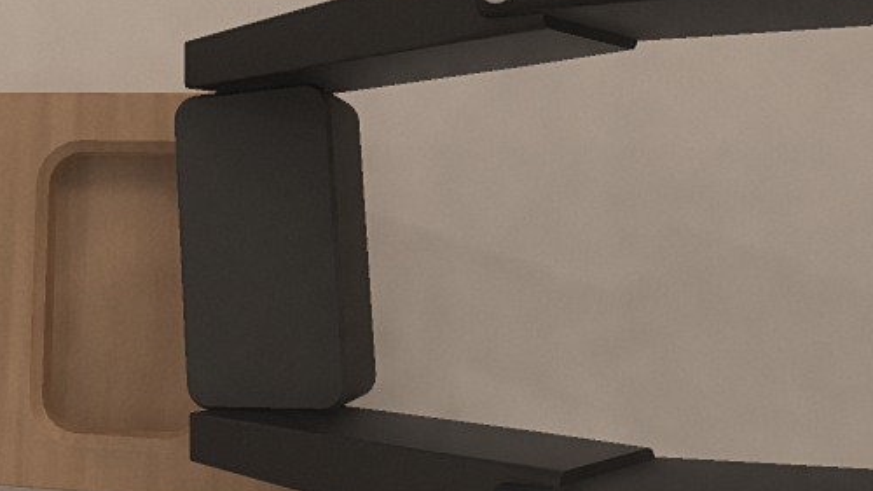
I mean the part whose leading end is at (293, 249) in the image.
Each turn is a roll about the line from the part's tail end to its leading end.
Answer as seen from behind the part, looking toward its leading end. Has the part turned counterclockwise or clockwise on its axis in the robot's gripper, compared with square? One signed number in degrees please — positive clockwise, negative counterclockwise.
-2.5
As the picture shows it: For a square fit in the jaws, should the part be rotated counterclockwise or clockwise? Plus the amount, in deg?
2.5° clockwise
